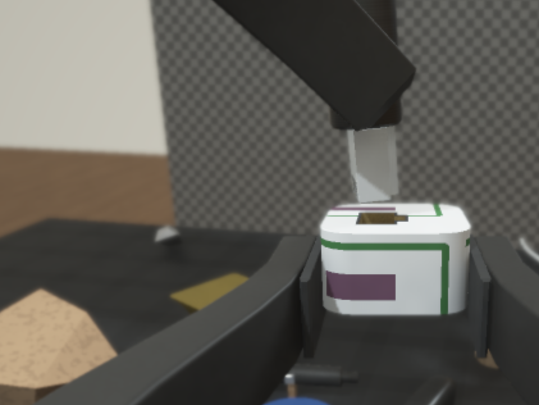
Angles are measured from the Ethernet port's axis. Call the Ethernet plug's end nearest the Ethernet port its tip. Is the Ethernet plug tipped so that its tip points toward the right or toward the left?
Its tip points toward the right.
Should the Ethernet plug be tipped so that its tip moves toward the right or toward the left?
Its tip should move toward the left.
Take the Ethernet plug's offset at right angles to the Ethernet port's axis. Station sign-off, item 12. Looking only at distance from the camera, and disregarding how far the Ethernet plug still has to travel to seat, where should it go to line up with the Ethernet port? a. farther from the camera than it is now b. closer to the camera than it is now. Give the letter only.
b
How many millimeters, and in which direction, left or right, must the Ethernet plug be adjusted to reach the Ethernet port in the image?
1.3 mm, right
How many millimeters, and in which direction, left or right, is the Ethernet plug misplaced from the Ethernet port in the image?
1.3 mm, left
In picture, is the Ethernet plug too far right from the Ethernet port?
No
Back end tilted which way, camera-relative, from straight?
Toward the camera.
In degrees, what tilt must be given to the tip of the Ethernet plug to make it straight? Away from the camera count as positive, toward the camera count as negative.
-7°
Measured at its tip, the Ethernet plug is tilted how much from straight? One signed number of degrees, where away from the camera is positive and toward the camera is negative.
+7°
